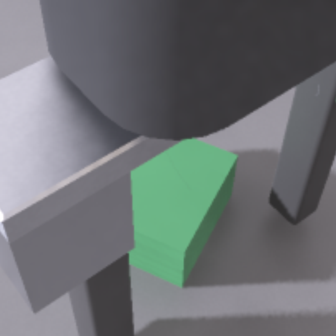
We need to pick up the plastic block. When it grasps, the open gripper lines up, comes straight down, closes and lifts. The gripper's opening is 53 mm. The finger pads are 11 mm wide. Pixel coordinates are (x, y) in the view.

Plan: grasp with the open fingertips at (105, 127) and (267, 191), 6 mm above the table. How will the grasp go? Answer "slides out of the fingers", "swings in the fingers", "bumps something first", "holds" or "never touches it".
holds
